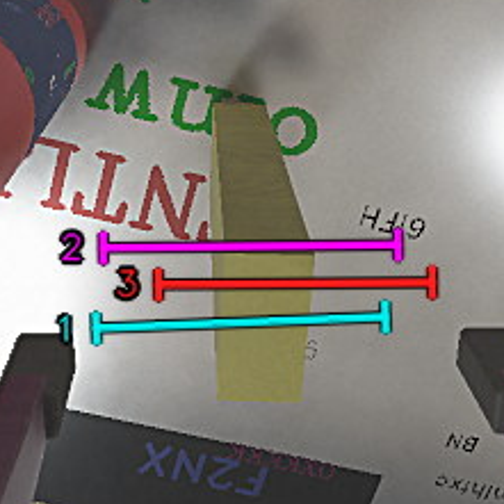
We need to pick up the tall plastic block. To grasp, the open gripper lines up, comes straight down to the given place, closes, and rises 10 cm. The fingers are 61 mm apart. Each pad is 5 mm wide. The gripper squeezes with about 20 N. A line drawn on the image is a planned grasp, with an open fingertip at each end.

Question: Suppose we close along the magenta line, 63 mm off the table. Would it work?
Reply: Yes
